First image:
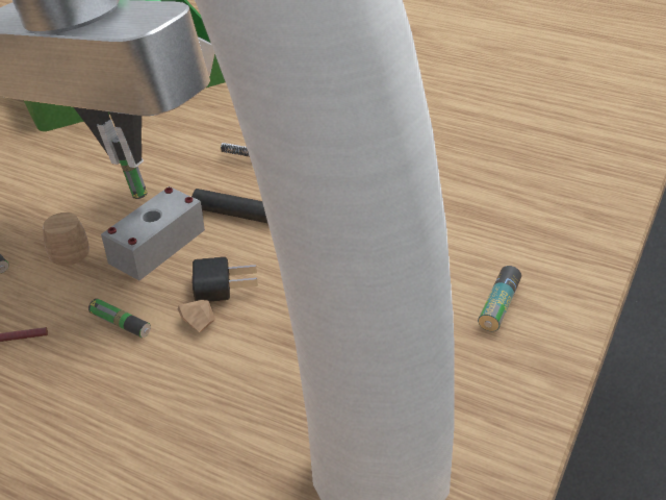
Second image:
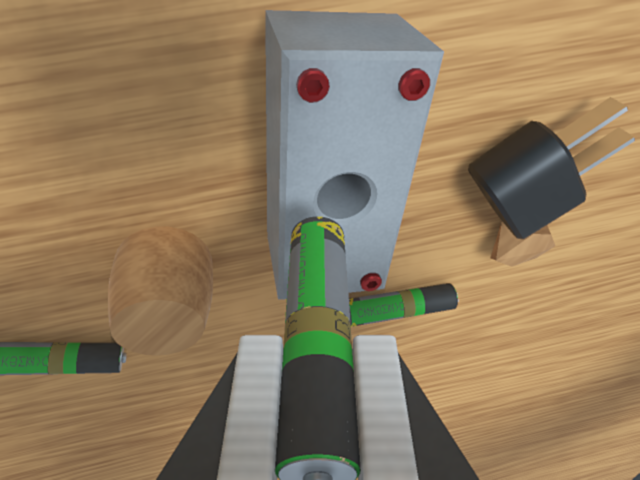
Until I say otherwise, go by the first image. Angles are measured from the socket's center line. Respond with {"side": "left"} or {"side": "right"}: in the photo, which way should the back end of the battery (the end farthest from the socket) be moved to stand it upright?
{"side": "right"}

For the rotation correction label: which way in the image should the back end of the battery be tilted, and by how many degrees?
Right, 8°

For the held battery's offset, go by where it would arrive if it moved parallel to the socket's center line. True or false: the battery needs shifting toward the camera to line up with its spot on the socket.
True

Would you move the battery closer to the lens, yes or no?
Yes

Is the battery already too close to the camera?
No

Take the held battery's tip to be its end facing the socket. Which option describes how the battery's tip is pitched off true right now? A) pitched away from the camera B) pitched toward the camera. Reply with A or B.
B

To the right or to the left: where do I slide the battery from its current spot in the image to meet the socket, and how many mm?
To the right, 4.6 mm

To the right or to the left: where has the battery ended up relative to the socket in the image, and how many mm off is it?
To the left, 4.6 mm

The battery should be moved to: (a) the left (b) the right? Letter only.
b
